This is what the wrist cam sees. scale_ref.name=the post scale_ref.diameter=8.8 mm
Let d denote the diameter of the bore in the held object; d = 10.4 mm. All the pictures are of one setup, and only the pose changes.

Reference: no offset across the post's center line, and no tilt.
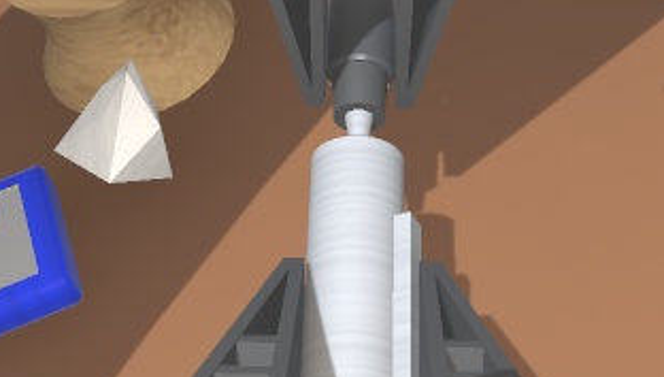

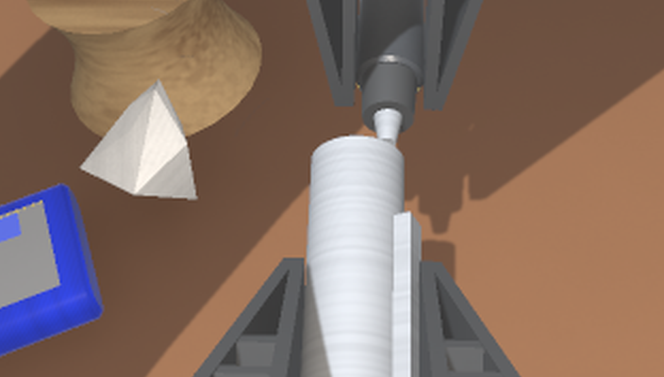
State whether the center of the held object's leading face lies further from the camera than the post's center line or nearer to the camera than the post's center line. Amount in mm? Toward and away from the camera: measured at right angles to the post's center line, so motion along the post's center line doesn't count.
0 mm
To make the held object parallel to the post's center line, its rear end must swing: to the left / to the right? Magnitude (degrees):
Left, 1°
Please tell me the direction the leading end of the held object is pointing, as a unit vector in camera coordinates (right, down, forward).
[0.02, -0.82, 0.57]

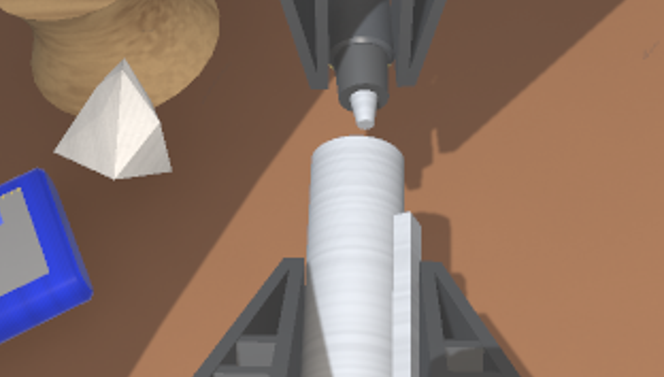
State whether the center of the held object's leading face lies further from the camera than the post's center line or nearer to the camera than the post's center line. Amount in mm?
Nearer, 3 mm
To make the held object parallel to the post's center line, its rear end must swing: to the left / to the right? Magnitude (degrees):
Right, 4°
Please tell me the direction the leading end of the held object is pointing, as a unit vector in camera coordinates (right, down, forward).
[0.02, -0.82, 0.57]

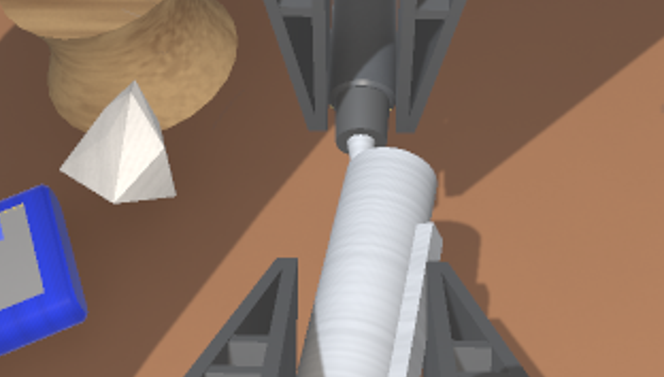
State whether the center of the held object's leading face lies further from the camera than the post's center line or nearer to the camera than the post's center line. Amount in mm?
0 mm
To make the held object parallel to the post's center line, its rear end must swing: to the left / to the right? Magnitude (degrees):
Right, 9°
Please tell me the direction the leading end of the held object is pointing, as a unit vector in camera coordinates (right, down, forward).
[0.18, -0.71, 0.69]

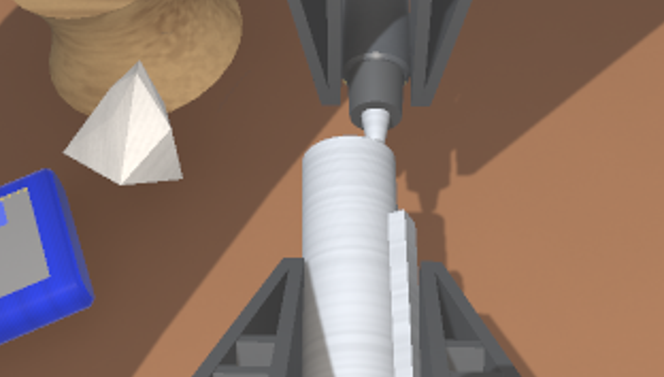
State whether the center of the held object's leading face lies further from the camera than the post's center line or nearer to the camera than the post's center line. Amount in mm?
Further, 2 mm
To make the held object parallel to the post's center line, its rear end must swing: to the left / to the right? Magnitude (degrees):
Left, 2°
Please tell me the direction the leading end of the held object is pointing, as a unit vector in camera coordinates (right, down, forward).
[-0.02, -0.82, 0.58]

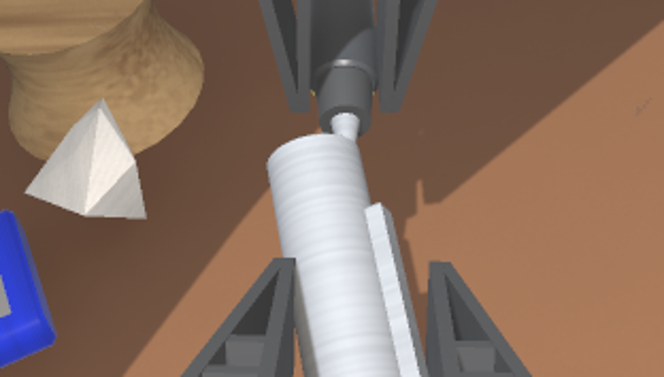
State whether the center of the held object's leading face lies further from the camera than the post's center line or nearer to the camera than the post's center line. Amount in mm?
0 mm
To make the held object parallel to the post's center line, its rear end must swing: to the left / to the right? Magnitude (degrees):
Left, 9°
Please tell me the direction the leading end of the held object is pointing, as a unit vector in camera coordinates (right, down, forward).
[-0.19, -0.84, 0.51]
